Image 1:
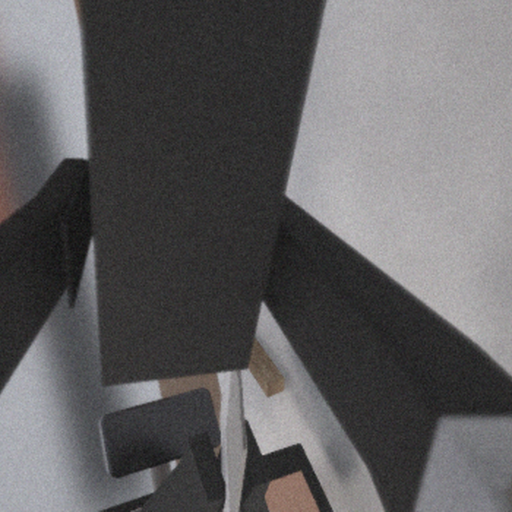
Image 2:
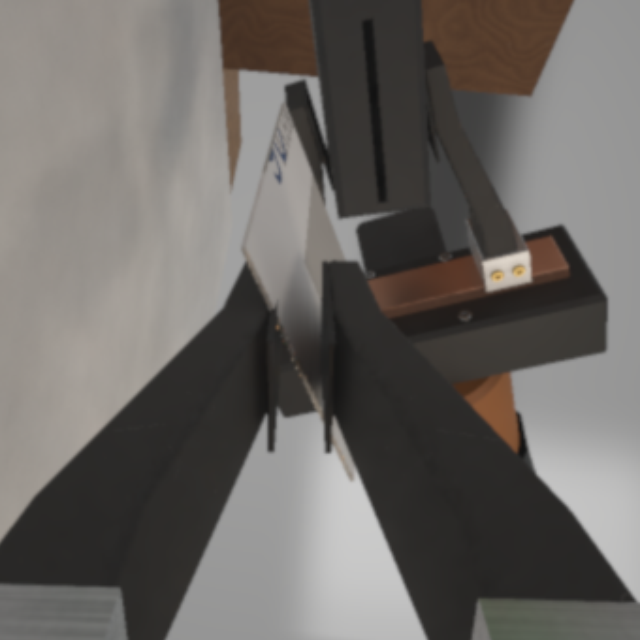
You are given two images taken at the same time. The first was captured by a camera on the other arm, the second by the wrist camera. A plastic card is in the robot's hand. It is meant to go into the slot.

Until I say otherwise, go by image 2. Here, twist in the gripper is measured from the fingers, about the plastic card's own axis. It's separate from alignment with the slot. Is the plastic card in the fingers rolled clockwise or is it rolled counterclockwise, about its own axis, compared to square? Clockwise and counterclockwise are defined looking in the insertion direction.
Counterclockwise
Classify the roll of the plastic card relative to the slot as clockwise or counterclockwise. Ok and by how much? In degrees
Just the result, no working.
13° counterclockwise
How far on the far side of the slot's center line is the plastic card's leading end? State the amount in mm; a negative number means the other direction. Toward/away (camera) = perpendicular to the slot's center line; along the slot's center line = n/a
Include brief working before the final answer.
Image 2: tip at x=316, y=188, slot at x=375, y=117
Image 1: tip at x=237, y=342, slot at x=155, y=270
Let g be the gap along the axis, d the offset away from image 2's camera, and s the offset to the right in image 2
s ≈ -21.8 mm
In image 2 it looks 11.4 mm out along the axis: 0.29 g + 0.94 d + 0.18 s = 11.4
In image 1 it looks 18.1 mm out along the axis: 0.7 g + 0.71 d + 0.04 s = 18.1
Solving: g = 15.4 mm, d = 11.6 mm
=> 11.6
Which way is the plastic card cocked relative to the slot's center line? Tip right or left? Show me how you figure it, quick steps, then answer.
Tip at x=316, y=188
50 mm back along its center line: x=310, y=273
If it were straight, that would be at x=324, y=272
The difference has a component of 13.5 px left
At about 4.45 px/mm, that's 13.5 / 4.45 = 3.0 mm
Its back end leans asin(3.0 / 50) = 3° that way, so its tip points right
=> Right
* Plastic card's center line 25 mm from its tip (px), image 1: x=232, y=396
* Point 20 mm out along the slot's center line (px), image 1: x=153, y=319
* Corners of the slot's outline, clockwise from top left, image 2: x=362, y=20, x=372, y=19, x=387, y=201, x=378, y=203
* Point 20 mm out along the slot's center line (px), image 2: x=384, y=137
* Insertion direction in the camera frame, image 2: [0.01, -0.48, 0.88]
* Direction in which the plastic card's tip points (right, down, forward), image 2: [0.07, -0.49, 0.87]
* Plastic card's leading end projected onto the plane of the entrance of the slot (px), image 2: x=314, y=170
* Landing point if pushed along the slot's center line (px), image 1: x=244, y=303
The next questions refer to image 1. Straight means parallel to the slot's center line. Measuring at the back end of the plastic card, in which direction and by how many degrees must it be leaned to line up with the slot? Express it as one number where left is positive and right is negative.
+3°
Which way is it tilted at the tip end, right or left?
left
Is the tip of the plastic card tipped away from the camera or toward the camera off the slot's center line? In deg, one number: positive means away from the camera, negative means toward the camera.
-1
